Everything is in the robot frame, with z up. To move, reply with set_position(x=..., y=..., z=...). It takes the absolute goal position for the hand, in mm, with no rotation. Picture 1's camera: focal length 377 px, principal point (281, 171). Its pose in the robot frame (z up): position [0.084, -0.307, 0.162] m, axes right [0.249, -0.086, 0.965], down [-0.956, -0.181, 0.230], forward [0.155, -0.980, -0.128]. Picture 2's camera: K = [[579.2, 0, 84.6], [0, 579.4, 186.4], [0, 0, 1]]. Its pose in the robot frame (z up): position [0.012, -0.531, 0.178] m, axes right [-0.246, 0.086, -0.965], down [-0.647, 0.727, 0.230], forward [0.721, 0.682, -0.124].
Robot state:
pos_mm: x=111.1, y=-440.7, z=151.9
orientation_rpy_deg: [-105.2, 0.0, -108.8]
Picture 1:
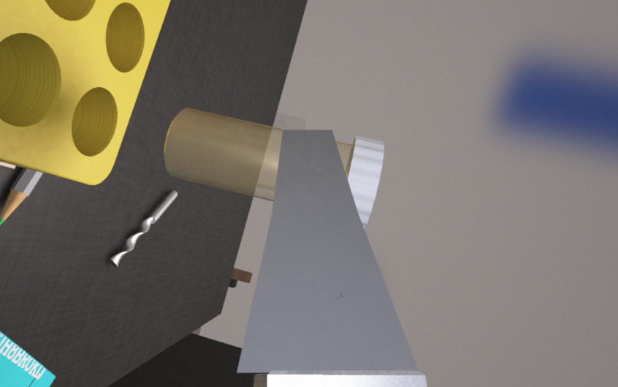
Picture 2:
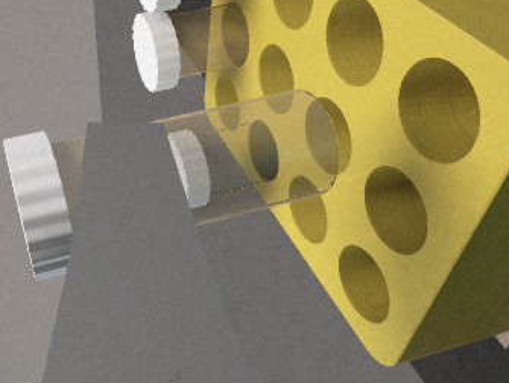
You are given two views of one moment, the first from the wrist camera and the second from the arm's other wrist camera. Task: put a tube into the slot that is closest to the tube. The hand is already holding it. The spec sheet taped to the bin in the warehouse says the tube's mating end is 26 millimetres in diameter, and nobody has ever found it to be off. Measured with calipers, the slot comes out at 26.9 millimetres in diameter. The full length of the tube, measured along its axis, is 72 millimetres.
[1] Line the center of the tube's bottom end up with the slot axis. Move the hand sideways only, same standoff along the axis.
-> set_position(x=111.1, y=-440.7, z=151.9)

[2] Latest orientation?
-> [-105.2, 0.0, -108.8]
